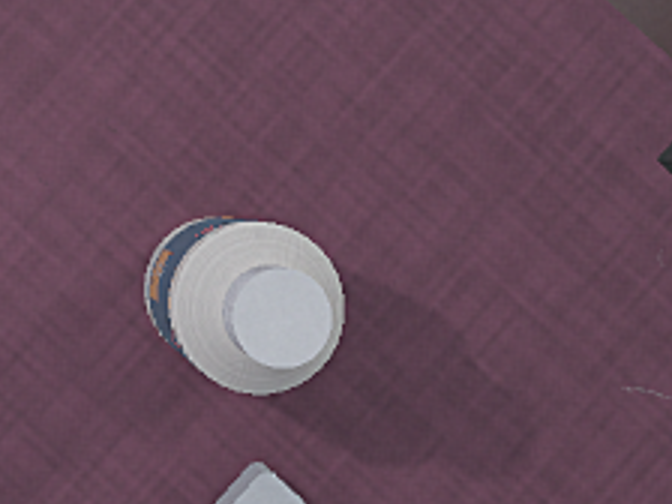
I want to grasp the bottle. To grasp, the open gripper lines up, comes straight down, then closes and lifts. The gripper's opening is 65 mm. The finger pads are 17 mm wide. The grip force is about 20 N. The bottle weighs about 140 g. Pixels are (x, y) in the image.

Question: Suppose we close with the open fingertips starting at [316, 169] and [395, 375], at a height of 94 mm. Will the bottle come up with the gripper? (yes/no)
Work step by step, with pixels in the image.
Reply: Way in: clear.
Between the pads: nothing. They close 4 mm to the side of it.
Answer: no
